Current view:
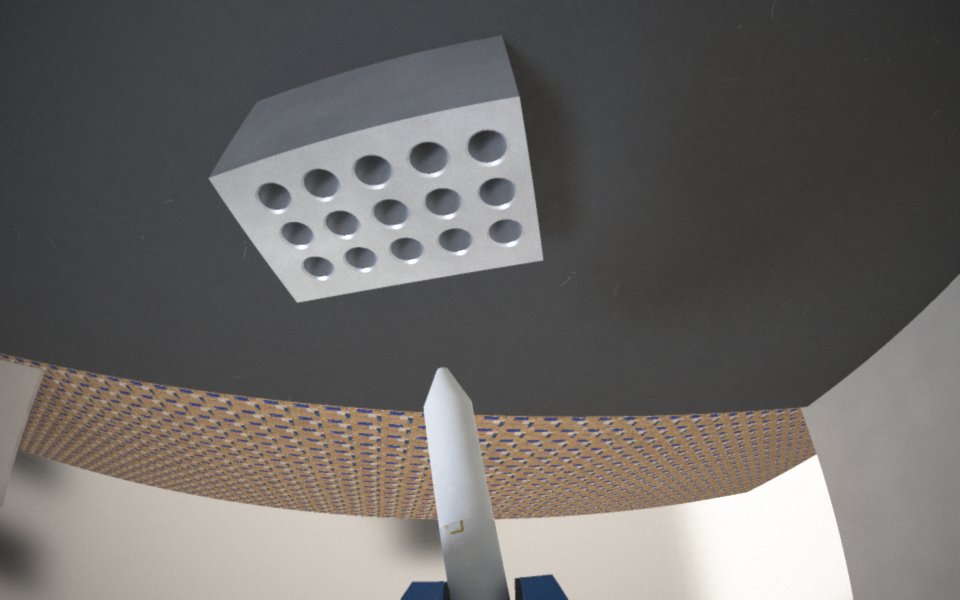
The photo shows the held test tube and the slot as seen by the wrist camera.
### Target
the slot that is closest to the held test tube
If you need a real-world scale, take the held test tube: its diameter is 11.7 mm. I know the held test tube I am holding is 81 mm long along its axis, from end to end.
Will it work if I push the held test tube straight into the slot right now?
Not yet. Swing the held test tube's rear end 6.5 degrees left and 4.2 degrees to the far side, pivoting on its tip. Then slide it straight in.
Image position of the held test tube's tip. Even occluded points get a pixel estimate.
[442, 370]
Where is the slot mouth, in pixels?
[443, 203]
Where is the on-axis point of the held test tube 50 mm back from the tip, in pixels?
[474, 568]
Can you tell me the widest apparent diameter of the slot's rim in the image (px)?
36 px
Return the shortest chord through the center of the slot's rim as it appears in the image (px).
27 px
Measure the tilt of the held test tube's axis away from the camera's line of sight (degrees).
56.3 degrees
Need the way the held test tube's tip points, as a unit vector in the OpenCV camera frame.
[-0.17, -0.73, 0.66]
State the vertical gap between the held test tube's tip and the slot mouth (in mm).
65 mm
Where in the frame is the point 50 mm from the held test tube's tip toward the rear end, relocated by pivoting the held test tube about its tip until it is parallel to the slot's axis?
[446, 572]
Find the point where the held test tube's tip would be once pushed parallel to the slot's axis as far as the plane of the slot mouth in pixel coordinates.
[442, 204]
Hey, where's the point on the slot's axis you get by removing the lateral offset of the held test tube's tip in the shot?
[442, 370]
